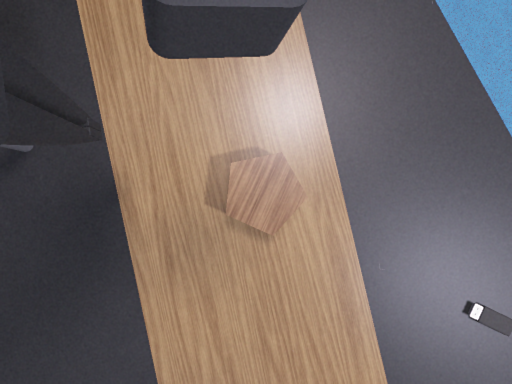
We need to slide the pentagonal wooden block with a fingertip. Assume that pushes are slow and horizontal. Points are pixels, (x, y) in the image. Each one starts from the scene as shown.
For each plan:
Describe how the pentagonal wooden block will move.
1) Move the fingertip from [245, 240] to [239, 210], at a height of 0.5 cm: It slides, and turns clockwise by about 25° (seen from above).
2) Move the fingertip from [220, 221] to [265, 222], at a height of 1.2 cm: It slides, and turns counterclockwise by about 35° (seen from above).
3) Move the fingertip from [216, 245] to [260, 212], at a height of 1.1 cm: It slides, and turns counterclockwise by about 10° (seen from above).
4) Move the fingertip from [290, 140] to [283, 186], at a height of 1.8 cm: It slides, and turns clockwise by about 15° (seen from above).
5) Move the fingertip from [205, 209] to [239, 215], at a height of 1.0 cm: It slides, and turns counterclockwise by about 15° (seen from above).
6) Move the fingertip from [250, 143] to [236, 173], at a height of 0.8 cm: It slides, and turns counterclockwise by about 25° (seen from above).
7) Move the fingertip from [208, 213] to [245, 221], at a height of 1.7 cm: It slides, and turns counterclockwise by about 25° (seen from above).
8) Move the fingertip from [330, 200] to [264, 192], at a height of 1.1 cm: It slides along with almost no turn.
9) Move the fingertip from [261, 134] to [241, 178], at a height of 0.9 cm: It slides, and turns counterclockwise by about 25° (seen from above).
